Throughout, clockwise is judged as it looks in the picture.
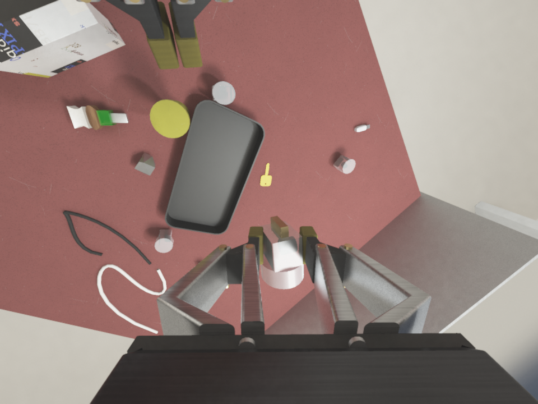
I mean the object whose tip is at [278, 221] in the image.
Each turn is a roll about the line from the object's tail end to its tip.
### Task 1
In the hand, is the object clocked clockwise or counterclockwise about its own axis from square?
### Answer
counterclockwise
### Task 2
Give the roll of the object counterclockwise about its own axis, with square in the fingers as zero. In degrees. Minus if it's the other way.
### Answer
18
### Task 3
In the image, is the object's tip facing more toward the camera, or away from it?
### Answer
toward
